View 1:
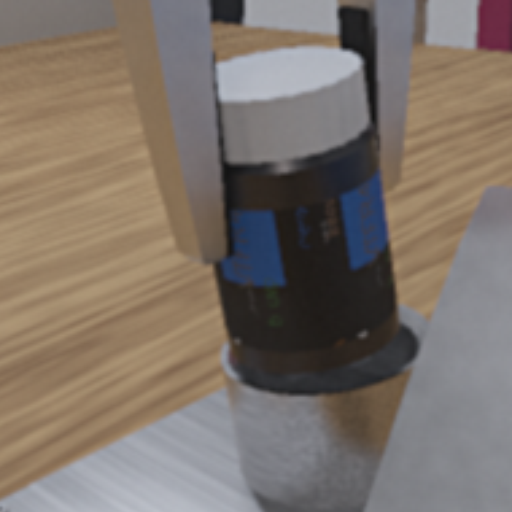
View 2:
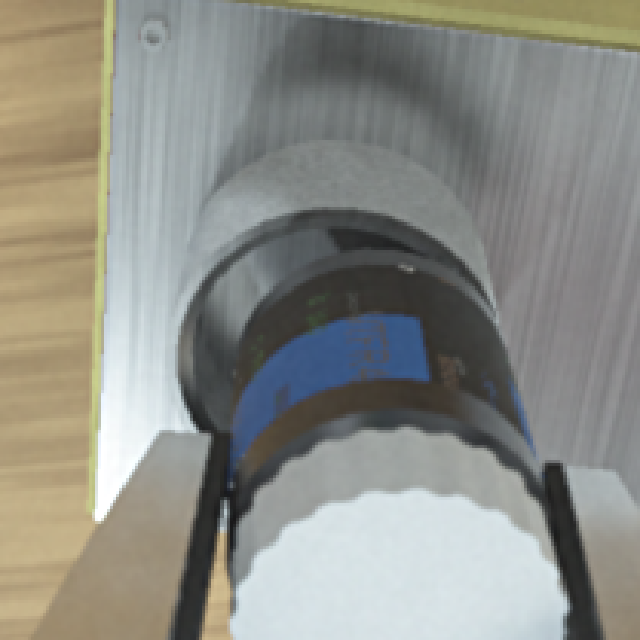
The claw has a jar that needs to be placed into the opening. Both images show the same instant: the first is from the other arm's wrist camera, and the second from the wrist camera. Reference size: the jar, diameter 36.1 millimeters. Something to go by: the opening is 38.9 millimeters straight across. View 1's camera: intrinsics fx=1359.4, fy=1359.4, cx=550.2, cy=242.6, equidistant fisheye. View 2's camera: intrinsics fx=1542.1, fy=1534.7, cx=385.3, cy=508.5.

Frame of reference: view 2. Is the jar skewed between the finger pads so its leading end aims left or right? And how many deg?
Left, 4°

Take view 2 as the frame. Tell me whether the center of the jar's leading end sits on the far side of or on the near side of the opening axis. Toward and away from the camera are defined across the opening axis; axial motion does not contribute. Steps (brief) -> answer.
View 2: leading end at (370, 369), opening at (335, 368)
View 1: leading end at (315, 339), opening at (326, 343)
Let g be the gap along the axis, d the offset away from view 2's camera, and s the offset to the right in view 2
s ≈ 4.7 mm
In view 2 it looks 0.1 mm out along the axis: 0.45 g + 0.89 d - 0.02 s = 0.1
In view 1 it looks 1.0 mm out along the axis: 0.9 g + 0.31 d - 0.32 s = 1.0
Solving: g = 3.3 mm, d = -1.4 mm
Answer: Near side

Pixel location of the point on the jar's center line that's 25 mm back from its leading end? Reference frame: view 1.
(297, 229)

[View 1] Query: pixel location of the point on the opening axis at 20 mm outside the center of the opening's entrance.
(316, 256)

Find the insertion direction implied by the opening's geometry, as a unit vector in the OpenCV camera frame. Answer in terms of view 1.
[0.04, 0.92, 0.39]

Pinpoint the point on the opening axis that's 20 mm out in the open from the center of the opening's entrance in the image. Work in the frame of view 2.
(335, 440)

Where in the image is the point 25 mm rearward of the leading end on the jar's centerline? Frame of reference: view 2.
(381, 465)

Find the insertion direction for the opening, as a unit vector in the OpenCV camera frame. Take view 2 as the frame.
[-0.03, -0.53, 0.85]

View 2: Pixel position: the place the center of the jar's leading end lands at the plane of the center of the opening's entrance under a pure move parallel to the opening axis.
(370, 358)

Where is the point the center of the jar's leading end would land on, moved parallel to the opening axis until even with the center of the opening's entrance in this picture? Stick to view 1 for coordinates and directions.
(317, 353)
